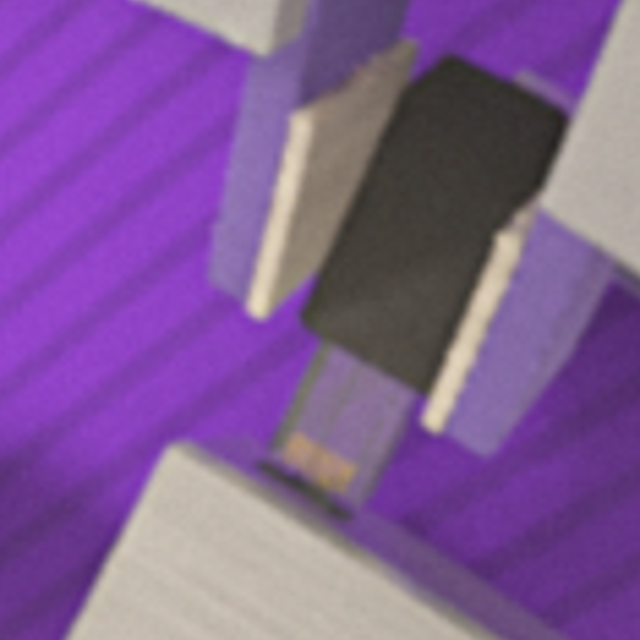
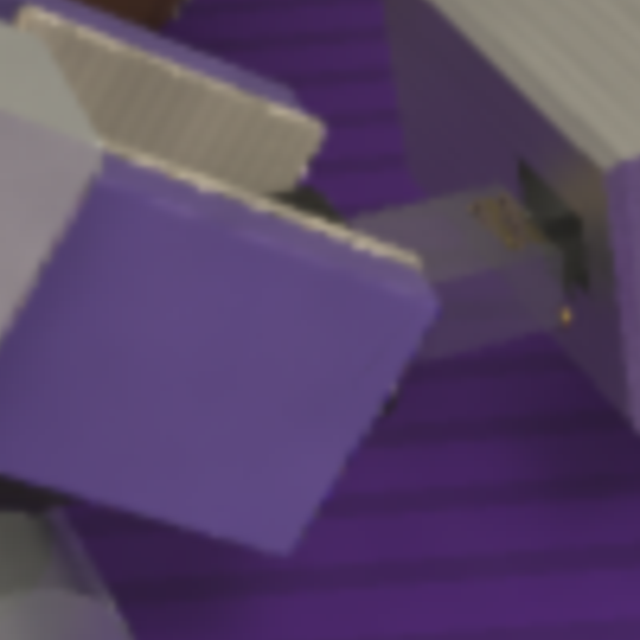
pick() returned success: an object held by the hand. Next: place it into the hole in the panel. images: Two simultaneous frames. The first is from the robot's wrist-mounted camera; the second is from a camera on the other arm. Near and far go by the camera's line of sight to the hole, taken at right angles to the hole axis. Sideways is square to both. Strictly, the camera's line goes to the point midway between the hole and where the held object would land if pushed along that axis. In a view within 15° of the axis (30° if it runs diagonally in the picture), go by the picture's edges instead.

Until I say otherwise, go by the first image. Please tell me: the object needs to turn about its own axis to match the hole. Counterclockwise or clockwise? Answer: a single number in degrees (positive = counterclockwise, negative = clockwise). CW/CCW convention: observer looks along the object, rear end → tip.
+2
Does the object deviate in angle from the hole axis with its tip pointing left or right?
Right
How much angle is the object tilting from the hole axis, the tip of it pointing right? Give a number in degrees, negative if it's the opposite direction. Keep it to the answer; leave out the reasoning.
+2
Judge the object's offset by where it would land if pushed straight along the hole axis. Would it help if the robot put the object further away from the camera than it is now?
No
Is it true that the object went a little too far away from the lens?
Yes
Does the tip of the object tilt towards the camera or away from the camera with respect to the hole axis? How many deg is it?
5° away
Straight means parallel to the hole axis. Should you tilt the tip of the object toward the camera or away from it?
toward
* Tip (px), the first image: (318, 476)
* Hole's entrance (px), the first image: (304, 490)
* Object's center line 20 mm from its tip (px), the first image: (397, 319)
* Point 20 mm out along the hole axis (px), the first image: (390, 333)
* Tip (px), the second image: (533, 252)
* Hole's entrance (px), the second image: (552, 223)
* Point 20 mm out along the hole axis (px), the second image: (312, 303)
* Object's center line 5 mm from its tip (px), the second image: (474, 267)
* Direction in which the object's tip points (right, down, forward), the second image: [0.88, -0.21, 0.42]
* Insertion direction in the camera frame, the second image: [0.89, -0.29, 0.36]
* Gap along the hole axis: 2 mm
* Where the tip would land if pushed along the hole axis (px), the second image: (554, 245)
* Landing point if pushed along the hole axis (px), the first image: (311, 490)
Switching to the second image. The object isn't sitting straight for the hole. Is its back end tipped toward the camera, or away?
Toward
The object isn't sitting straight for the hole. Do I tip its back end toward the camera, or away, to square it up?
Away
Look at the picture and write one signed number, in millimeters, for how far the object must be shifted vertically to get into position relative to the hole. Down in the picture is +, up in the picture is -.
-2 mm
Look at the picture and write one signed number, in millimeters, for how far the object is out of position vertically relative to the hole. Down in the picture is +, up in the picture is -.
+2 mm
